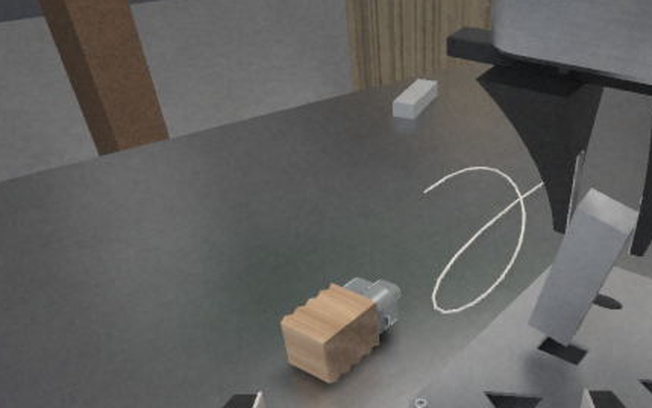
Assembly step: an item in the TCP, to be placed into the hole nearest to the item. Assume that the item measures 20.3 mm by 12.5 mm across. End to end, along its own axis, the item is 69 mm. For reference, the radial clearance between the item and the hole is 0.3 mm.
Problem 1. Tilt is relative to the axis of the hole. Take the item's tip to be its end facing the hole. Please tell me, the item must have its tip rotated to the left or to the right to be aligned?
To the right.
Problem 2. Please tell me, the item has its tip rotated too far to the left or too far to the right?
Too far to the left.
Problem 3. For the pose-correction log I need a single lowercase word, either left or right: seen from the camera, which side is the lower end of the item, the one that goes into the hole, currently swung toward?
left
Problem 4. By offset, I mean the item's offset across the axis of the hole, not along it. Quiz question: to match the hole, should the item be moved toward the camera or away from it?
Away from it
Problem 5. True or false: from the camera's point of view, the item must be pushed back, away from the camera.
True
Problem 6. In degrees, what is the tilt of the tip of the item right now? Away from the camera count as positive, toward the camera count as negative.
+14.4°
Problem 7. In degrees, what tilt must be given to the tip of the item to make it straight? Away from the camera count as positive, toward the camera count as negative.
-14.4°
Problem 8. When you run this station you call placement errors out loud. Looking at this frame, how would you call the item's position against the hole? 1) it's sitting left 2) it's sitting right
1
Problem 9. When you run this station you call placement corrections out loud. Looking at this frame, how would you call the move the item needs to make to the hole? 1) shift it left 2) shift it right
2
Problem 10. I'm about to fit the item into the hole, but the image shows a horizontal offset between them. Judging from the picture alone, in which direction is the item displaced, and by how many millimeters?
Left, 6.3 mm.
